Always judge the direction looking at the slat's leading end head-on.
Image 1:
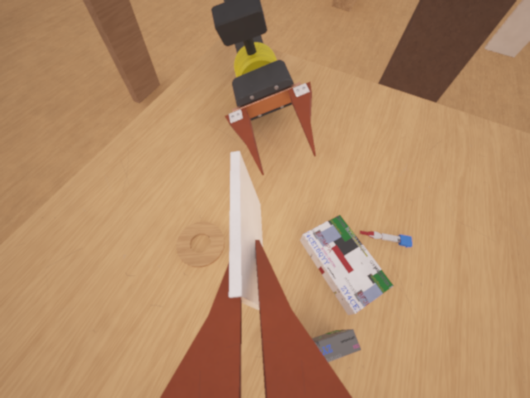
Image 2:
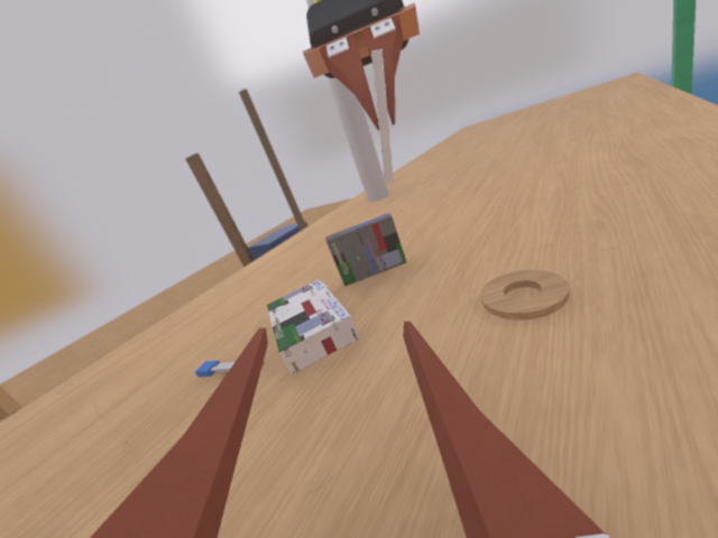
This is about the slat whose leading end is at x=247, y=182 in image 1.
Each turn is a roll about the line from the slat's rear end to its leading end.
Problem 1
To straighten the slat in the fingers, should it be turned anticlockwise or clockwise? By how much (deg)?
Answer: 12° anticlockwise
